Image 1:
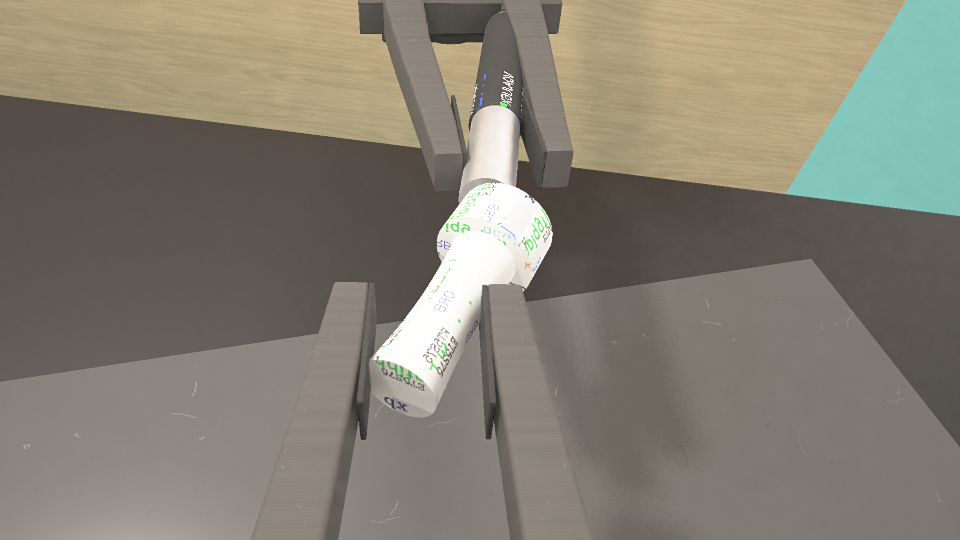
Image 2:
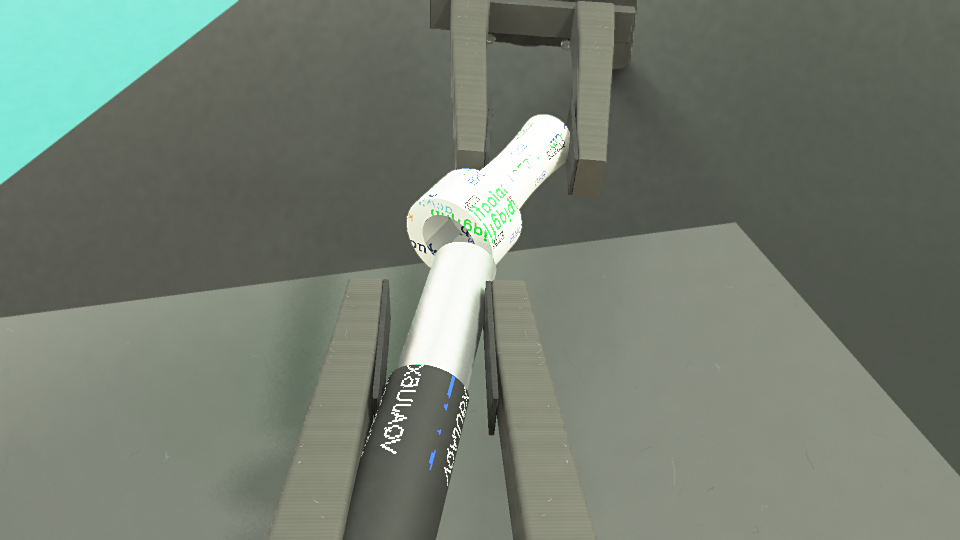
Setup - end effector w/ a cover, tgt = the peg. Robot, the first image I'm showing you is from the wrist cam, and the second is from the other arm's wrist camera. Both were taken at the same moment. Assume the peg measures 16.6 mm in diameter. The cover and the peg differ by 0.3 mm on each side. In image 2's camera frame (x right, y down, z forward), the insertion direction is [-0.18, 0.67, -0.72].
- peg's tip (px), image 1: x=486, y=201
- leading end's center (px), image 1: x=506, y=223
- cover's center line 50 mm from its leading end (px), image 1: x=426, y=347
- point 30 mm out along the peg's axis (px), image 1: x=478, y=270
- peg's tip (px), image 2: x=465, y=266
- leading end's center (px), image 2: x=448, y=242
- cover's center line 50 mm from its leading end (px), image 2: x=529, y=159
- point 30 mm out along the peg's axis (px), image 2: x=485, y=198
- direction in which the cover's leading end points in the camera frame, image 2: [-0.49, 0.56, -0.67]
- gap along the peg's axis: 9.0 mm
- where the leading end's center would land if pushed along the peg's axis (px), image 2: x=441, y=263
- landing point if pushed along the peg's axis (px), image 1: x=507, y=204
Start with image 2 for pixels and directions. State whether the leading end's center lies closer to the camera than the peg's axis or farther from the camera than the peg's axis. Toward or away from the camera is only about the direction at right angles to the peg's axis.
farther
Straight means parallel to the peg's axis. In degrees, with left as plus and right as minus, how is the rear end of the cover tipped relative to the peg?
-19°
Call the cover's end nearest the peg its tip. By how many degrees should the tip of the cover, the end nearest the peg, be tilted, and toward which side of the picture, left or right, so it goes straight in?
19° to the right
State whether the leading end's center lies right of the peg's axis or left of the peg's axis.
left
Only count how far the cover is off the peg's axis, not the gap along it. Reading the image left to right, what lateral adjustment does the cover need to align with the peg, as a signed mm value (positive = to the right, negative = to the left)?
+6.1 mm
